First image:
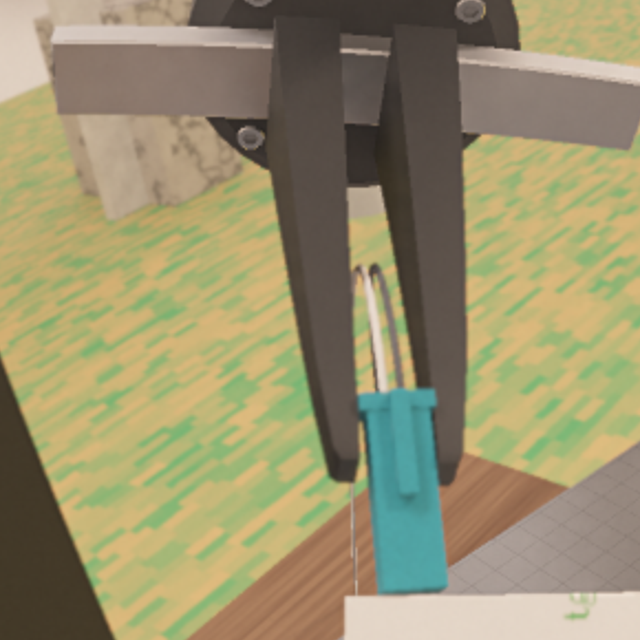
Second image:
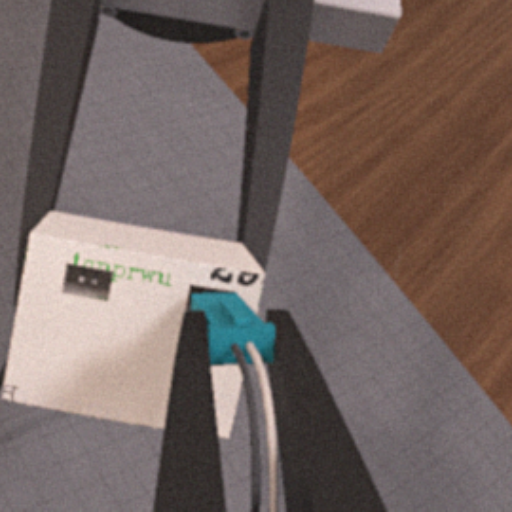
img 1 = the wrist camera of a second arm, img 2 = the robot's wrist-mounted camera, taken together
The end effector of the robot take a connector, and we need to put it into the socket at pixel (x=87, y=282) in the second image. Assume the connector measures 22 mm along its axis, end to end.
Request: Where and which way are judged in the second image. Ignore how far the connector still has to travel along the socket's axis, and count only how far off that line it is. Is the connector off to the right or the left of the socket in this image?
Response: The right
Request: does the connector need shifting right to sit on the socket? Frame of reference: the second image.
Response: no
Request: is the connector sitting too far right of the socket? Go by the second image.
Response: yes
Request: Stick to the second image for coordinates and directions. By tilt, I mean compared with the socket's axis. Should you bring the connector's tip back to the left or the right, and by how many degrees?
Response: The right, 5°
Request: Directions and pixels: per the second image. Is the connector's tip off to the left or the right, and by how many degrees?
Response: The left, 5°
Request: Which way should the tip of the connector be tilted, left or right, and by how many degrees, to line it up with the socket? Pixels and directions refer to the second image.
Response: Right, 5 degrees
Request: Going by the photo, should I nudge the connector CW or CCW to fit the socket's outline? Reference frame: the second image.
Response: Nudge it 10° CW.
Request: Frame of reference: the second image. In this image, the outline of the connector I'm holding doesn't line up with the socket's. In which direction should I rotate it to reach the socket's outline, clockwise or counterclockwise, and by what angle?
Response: Clockwise, 10°.
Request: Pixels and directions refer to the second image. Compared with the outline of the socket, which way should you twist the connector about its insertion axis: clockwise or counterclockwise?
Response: Twist it clockwise.
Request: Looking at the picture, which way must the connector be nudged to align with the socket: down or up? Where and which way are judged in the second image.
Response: Up
